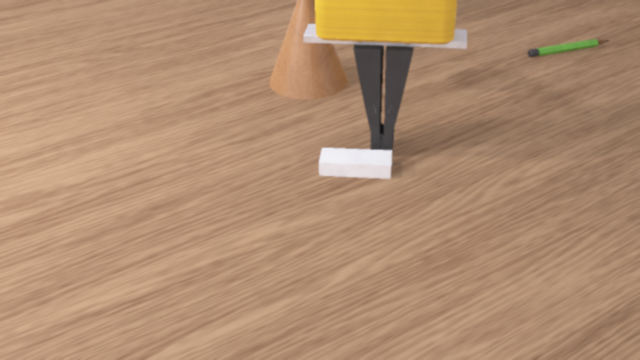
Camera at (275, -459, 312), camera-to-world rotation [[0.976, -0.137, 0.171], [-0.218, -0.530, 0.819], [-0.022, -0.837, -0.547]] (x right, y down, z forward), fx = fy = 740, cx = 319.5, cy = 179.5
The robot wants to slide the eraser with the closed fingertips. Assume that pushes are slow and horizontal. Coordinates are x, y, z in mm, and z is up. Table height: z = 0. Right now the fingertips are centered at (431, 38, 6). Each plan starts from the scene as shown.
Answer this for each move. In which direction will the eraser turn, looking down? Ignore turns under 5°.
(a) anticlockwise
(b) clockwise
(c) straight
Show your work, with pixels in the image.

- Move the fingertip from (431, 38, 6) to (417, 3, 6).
Center of mass: (355, 163)
Path: (382, 144) to (378, 169)
Looking along the push, its line passes 18 mm left of the center of mass.
Pushing on the left turns it clockwise.
Answer: b

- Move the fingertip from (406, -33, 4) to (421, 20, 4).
Center of mass: (355, 163)
Path: (378, 199) to (377, 159)
Looking along the push, its line passes 17 mm right of the center of mass.
Pushing on the right turns it counterclockwise.
Answer: a

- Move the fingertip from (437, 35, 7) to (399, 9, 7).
Center of mass: (355, 163)
Path: (390, 144) to (354, 167)
Looking along the push, its line passes 4 mm left of the center of mass.
The fingertip meets that side 36° from head-on, so it slides along it, and the force ends up left of the center of mass.
That turns it clockwise.
Answer: b

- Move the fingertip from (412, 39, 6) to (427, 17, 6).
Center of mass: (355, 163)
Path: (360, 146) to (385, 158)
Looking along the push, its line passes 21 mm left of the center of mass.
Pushing on the left turns it clockwise.
Answer: b

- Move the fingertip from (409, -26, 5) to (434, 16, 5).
Center of mass: (355, 163)
Path: (379, 191) to (394, 158)
Looking along the push, its line passes 28 mm right of the center of mass.
Pushing on the right turns it counterclockwise.
Answer: a

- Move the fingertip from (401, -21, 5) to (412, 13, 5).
Center of mass: (355, 163)
Path: (366, 190) to (369, 165)
Looking along the push, its line passes 11 mm right of the center of mass.
Pushing on the right turns it counterclockwise.
Answer: a

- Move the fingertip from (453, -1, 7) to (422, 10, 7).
Center of mass: (355, 163)
Path: (424, 164) to (382, 162)
The line of the push goes through the center of mass.
That leaves almost no lever to turn it.
Answer: c

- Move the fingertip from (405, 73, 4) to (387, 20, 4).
Center of mass: (355, 163)
Path: (341, 130) to (334, 165)
Looking along the push, its line passes 16 mm right of the center of mass.
Pushing on the right turns it counterclockwise.
Answer: a
